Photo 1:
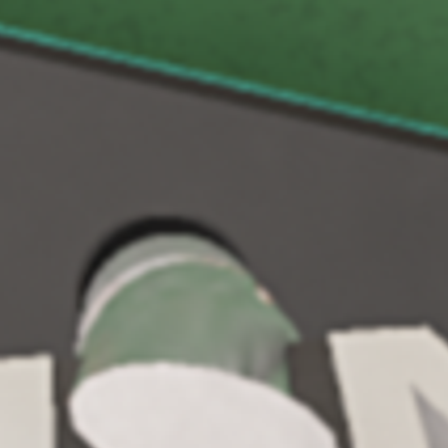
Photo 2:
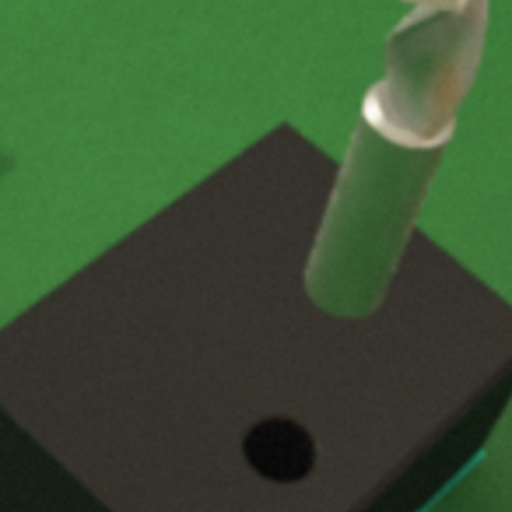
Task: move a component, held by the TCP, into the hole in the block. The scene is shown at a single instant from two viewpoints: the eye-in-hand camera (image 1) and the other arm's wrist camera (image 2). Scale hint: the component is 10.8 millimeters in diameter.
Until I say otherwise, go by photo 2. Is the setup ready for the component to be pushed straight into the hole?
Yes. It's lined up and straight, so push it straight in.
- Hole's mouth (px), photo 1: (164, 296)
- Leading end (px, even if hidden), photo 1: (173, 326)
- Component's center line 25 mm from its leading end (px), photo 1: (180, 350)
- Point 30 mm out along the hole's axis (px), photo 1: (170, 318)
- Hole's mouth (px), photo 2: (281, 448)
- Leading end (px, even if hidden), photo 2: (342, 289)
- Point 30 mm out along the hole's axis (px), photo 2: (323, 338)
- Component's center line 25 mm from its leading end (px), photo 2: (388, 168)
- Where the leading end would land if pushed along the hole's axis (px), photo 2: (281, 448)
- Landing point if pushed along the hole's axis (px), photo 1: (164, 295)
